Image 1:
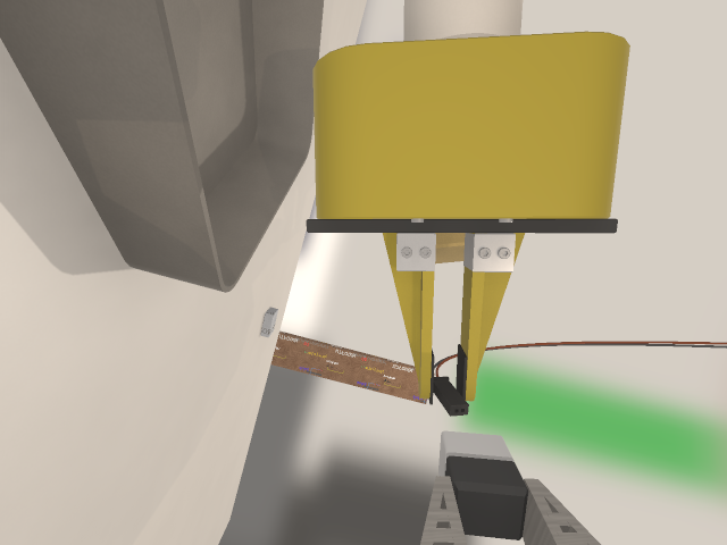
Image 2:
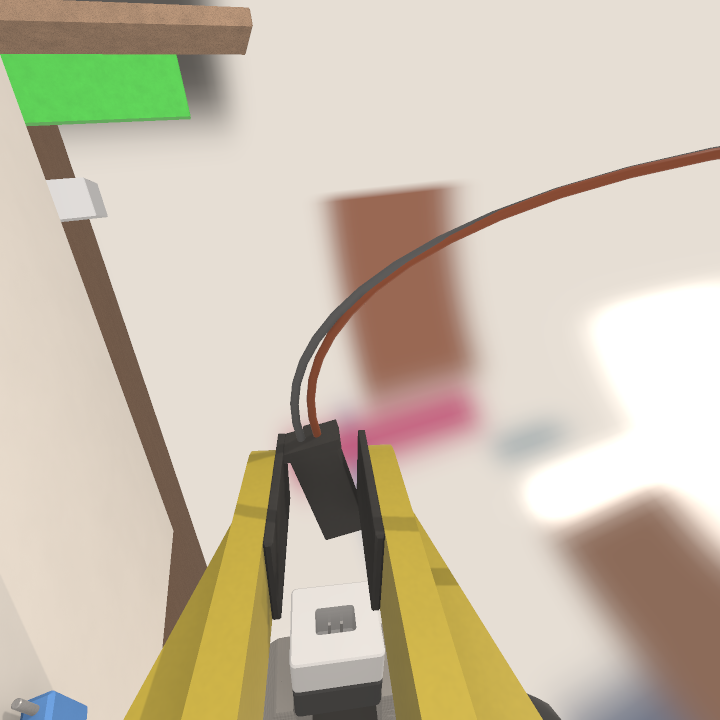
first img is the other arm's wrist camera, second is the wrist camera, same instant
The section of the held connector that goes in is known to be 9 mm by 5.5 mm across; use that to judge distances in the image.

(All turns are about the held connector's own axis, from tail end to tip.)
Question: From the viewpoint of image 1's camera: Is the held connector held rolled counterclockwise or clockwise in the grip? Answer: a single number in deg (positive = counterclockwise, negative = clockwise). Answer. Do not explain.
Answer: -2
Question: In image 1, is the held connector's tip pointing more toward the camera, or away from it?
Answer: Toward
